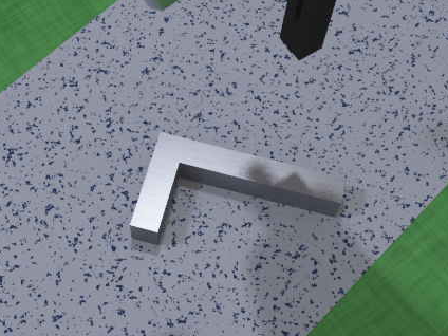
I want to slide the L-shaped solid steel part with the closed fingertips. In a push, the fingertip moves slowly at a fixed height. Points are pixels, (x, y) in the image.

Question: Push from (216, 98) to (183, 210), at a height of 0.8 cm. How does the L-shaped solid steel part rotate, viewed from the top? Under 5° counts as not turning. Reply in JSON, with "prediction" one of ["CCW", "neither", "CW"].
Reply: {"prediction": "CCW"}
